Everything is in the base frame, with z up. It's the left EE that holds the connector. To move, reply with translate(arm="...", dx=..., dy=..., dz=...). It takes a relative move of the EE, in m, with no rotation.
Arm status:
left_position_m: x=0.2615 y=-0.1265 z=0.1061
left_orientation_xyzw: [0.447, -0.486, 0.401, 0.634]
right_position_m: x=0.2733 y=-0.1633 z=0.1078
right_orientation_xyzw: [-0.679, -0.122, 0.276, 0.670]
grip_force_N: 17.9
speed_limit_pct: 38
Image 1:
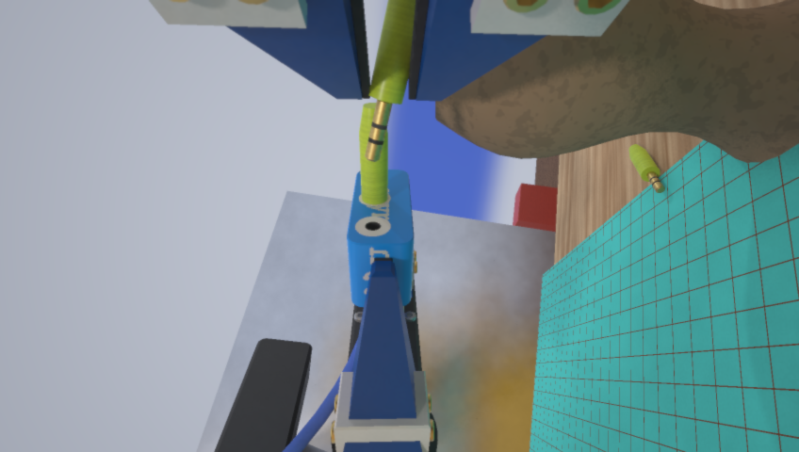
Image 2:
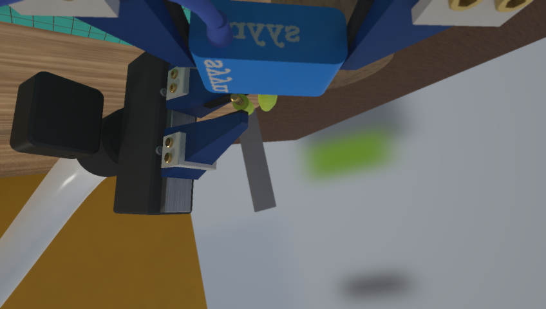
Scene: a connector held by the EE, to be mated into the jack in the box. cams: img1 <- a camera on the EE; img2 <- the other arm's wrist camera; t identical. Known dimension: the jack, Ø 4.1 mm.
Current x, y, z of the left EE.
x=0.2615 y=-0.1265 z=0.1061
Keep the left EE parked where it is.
translate(arm="left", dx=0.0000, dy=0.0000, dz=0.0000)
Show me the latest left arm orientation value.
[0.447, -0.486, 0.401, 0.634]
